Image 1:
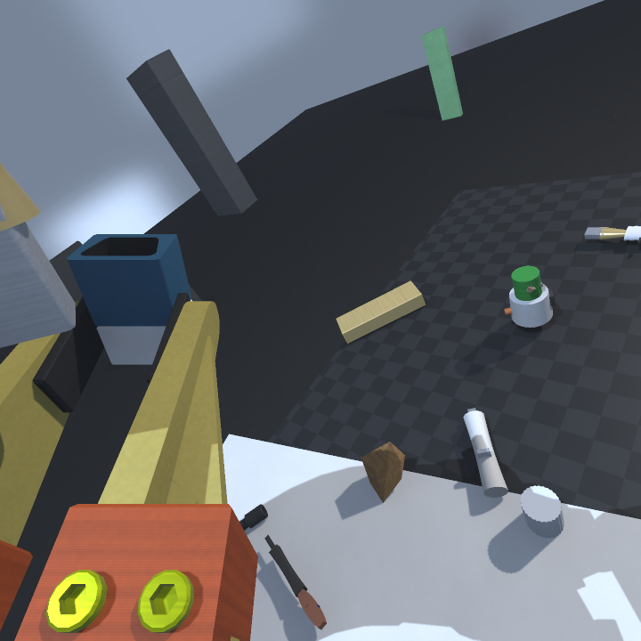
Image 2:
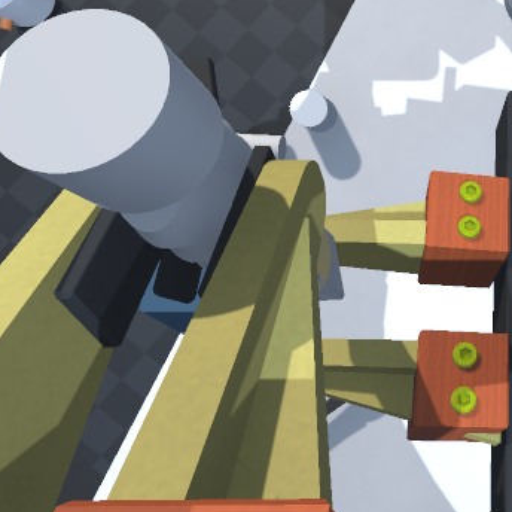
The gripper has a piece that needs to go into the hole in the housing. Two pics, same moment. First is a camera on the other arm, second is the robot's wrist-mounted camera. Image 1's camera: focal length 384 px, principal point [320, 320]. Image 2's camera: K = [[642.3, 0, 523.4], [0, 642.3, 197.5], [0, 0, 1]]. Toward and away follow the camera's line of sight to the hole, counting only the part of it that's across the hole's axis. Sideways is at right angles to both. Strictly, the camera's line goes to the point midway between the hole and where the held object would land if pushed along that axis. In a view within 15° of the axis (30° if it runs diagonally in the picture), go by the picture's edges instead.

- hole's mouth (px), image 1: [125, 246]
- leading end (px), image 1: [32, 326]
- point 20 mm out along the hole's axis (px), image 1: [84, 120]
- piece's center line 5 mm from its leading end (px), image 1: [7, 292]
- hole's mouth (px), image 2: [180, 268]
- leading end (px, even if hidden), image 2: [320, 271]
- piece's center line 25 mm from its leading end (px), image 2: [269, 232]
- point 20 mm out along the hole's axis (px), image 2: [117, 221]
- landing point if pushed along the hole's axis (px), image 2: [321, 272]
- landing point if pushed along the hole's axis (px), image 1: [35, 332]
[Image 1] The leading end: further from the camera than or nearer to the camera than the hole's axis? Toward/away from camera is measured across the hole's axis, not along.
nearer
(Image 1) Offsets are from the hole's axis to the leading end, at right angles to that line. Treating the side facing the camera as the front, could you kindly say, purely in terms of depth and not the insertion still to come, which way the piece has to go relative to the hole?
Toward the back
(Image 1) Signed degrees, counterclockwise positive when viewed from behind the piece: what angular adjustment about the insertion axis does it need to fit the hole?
-14.9
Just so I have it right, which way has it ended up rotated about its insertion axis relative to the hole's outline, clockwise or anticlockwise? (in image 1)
Anticlockwise
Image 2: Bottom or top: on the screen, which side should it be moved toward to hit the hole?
top
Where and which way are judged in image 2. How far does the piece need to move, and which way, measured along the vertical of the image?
1 mm toward the top
